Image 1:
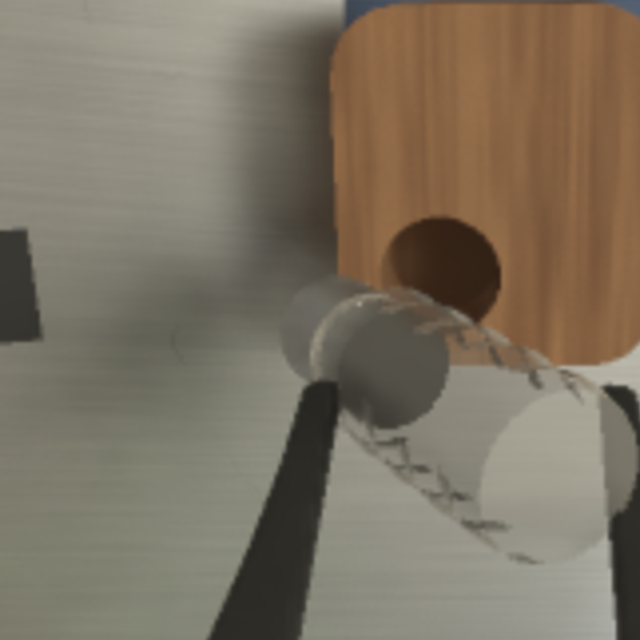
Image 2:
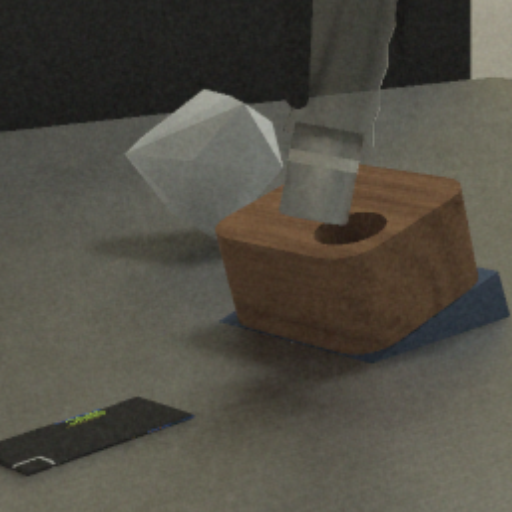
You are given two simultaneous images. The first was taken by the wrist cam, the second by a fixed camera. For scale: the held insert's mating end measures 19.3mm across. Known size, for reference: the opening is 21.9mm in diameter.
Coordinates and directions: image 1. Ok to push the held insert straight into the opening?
Not yet. Swing the held insert's back end 30° left, pivoting on its leading end. Move the held insert 18 mm right and 7 mm up in the image. Then slide it straight in.

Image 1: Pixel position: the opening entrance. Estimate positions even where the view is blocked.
(440, 277)

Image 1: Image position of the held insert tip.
(331, 329)

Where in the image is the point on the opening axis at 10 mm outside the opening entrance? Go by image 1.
(437, 290)

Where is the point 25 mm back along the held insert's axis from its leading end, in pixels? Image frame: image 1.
(393, 369)

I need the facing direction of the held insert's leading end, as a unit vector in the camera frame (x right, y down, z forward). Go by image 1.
[-0.48, -0.29, 0.83]

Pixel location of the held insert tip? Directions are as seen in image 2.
(312, 219)

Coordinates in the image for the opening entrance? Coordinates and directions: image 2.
(350, 228)

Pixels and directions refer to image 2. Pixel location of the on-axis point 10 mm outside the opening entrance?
(343, 196)

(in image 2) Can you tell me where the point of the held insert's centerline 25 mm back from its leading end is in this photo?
(329, 130)

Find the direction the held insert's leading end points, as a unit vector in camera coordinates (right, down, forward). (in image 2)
[-0.18, 0.98, -0.02]

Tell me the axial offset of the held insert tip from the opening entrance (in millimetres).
12

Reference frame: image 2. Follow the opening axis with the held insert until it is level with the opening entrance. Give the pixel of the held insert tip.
(322, 258)

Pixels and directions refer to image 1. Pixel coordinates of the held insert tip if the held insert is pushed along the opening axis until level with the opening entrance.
(340, 311)

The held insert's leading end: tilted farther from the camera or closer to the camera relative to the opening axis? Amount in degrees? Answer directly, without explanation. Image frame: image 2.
20° closer
